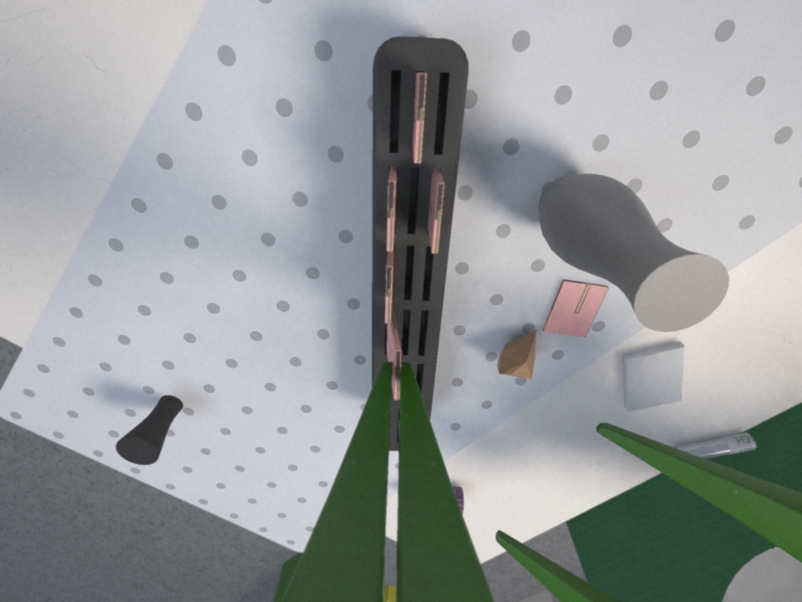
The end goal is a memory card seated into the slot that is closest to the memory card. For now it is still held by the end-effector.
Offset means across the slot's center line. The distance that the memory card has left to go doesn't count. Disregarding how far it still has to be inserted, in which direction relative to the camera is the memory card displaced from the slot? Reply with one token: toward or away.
toward

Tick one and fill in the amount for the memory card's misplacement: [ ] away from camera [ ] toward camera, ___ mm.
Toward camera, 2 mm

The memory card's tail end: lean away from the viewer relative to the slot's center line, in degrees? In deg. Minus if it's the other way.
-1

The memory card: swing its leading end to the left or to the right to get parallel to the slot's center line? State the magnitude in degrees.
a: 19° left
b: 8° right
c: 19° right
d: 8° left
b

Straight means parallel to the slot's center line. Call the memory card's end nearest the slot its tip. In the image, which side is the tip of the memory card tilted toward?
Left

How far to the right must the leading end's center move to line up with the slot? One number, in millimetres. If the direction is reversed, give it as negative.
0

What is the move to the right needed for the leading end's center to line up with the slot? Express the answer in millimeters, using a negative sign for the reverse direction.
0

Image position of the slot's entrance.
(388, 332)

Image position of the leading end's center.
(389, 329)

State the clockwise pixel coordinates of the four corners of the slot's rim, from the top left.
(385, 308), (392, 308), (391, 354), (384, 354)

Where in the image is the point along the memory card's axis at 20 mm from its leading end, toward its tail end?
(394, 356)

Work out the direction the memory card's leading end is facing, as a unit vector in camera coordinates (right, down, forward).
[-0.12, -0.49, 0.86]

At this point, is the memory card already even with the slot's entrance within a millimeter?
yes

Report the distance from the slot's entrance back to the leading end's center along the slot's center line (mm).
0

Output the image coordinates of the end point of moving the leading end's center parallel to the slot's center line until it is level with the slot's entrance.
(389, 328)

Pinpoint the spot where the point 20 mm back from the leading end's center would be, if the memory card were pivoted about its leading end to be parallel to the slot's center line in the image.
(387, 357)
